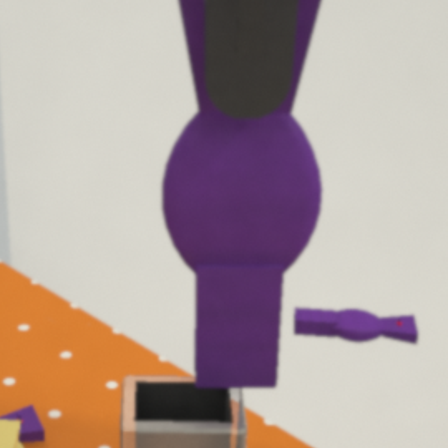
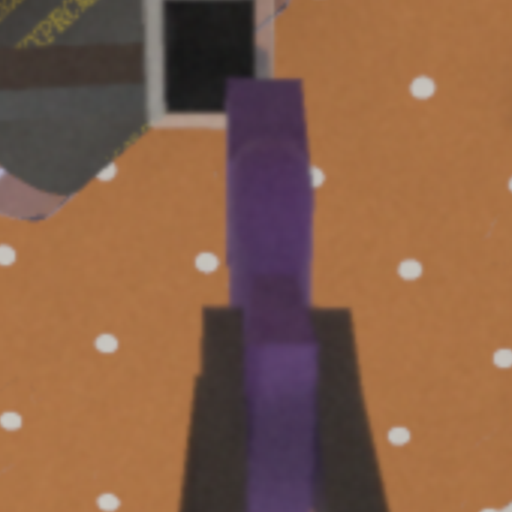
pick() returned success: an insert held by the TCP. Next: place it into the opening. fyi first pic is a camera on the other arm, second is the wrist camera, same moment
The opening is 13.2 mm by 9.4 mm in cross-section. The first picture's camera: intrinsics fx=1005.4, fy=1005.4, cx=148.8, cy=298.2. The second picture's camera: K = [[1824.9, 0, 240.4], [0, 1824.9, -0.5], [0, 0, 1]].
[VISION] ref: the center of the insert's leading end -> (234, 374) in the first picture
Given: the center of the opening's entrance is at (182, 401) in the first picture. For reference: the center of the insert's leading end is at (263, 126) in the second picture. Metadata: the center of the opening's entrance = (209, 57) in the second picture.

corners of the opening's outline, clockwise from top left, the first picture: (136, 381), (227, 383), (232, 422), (135, 420)
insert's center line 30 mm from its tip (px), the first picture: (241, 178)
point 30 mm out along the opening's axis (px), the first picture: (190, 204)
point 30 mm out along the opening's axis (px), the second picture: (198, 203)
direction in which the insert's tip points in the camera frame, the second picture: [-0.01, -0.38, 0.92]
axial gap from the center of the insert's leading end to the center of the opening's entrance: 1.0 mm
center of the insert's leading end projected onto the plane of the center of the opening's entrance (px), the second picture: (263, 121)
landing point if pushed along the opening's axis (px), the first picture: (234, 379)

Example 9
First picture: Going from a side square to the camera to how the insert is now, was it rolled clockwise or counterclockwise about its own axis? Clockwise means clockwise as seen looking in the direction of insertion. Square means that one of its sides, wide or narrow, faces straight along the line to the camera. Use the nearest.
counterclockwise

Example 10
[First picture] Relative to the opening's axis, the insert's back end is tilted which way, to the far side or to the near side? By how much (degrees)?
far side, 1.5°

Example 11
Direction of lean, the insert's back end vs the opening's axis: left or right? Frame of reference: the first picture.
left

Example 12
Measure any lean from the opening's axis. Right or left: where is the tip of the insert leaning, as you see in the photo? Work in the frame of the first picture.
right

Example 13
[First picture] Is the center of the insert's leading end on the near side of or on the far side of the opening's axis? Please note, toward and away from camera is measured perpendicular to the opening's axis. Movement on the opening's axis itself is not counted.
far side

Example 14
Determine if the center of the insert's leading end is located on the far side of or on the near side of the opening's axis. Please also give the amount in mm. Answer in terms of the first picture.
far side, 6.2 mm

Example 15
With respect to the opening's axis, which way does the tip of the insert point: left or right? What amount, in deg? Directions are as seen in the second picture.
left, 1.5°

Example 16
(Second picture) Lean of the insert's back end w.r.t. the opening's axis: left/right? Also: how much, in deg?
right, 1.5°
